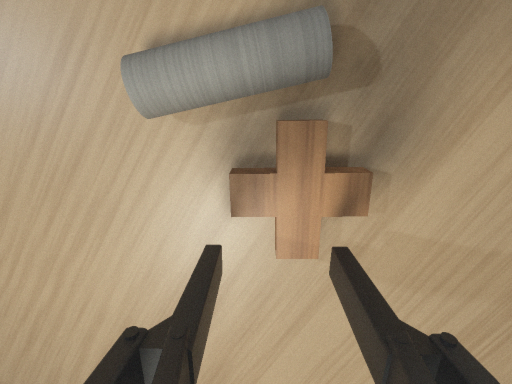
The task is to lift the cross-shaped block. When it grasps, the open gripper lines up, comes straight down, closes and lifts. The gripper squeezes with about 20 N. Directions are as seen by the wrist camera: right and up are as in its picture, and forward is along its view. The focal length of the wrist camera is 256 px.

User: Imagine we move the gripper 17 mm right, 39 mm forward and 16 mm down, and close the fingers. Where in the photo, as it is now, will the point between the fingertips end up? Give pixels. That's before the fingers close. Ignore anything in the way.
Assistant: (295, 268)

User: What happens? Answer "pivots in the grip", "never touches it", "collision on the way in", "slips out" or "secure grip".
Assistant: never touches it
